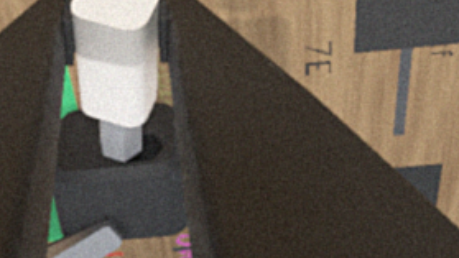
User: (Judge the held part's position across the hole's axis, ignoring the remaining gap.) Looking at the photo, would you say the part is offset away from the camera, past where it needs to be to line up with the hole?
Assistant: No

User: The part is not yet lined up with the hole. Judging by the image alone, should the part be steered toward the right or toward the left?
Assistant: Toward the right

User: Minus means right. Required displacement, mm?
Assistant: -5 mm

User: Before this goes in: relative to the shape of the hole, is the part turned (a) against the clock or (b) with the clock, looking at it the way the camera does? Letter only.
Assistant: b

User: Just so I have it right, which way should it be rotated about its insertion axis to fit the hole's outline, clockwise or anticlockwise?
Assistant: Anticlockwise

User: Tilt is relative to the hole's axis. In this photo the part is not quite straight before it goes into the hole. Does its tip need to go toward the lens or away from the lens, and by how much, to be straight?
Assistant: Toward the lens, 18°

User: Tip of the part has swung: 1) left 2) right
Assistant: 1
